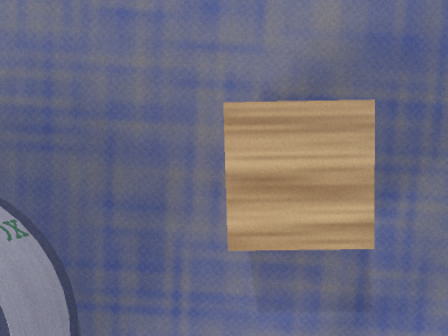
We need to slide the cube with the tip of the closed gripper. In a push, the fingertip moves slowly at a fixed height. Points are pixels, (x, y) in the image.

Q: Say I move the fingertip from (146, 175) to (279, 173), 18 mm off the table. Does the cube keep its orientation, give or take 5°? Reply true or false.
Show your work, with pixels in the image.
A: In the image, it goes mostly right.
The center of mass is at (300, 173).
The push's line passes through the center of mass.
Pushing right, through the center of mass, slides it with almost no turn.
Answer: true
